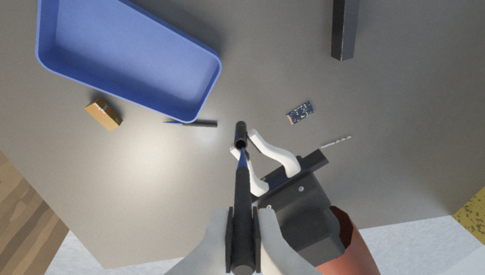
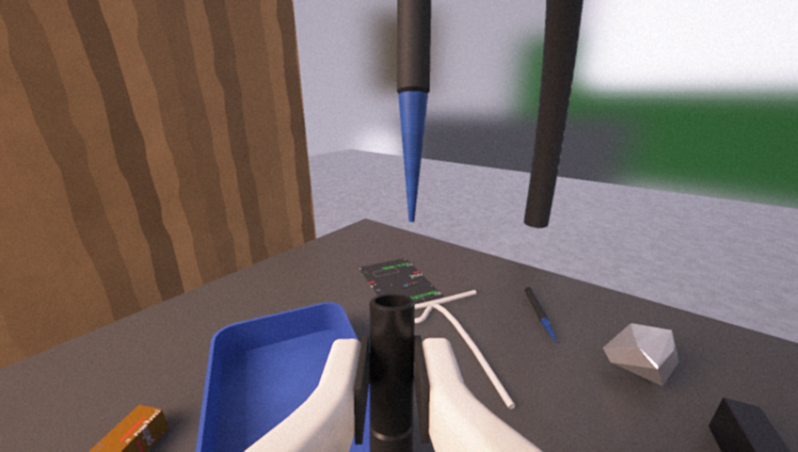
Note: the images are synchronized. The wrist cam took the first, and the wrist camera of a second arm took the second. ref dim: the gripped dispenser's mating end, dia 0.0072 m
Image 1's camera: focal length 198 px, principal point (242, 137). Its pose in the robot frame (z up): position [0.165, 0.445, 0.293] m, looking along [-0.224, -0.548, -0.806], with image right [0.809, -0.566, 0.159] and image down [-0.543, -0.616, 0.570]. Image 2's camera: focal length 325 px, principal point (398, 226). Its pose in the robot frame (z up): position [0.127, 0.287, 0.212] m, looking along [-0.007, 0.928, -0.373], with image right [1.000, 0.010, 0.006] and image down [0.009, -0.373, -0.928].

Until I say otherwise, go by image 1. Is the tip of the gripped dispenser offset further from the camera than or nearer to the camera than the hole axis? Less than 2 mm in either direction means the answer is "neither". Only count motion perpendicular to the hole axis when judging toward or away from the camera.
Nearer

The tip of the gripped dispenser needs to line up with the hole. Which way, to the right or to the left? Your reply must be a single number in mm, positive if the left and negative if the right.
1

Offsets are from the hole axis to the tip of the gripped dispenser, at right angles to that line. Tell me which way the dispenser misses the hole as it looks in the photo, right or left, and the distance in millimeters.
Right, 1 millimeter

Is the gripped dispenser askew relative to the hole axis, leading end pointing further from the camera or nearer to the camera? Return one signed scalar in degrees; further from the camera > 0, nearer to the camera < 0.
0.0

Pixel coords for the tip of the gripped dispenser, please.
(242, 148)

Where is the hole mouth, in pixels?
(240, 144)

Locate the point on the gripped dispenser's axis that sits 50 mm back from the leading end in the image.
(242, 193)

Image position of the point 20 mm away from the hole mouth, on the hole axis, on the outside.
(240, 156)

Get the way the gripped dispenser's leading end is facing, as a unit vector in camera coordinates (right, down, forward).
[0.00, -0.38, 0.92]

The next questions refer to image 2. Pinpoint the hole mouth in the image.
(392, 300)

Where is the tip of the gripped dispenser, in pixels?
(411, 221)

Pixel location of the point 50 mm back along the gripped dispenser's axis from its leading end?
(414, 7)

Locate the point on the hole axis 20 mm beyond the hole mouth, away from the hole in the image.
(392, 218)

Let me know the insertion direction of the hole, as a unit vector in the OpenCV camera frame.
[-0.01, 0.99, 0.11]

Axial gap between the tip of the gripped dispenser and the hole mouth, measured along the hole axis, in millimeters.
19 mm

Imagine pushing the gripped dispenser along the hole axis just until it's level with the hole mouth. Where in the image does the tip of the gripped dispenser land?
(410, 295)

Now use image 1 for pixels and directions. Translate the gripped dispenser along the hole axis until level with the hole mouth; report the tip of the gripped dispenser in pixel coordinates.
(242, 138)

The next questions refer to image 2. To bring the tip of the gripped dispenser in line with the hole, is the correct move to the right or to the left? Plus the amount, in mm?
Left, 5 mm

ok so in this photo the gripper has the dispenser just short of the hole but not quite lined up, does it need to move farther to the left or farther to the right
farther to the left
